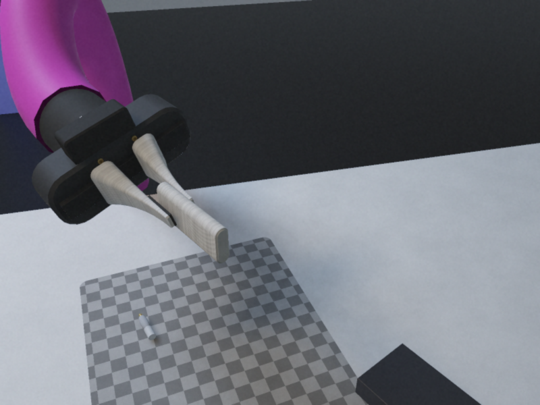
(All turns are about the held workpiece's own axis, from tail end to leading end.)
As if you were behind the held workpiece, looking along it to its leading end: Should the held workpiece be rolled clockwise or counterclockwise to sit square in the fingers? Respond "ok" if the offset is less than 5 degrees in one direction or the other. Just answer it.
Clockwise
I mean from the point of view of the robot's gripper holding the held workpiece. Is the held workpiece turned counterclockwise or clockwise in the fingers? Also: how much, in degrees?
17 degrees counterclockwise
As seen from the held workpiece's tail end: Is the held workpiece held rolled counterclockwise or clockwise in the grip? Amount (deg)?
17 degrees counterclockwise
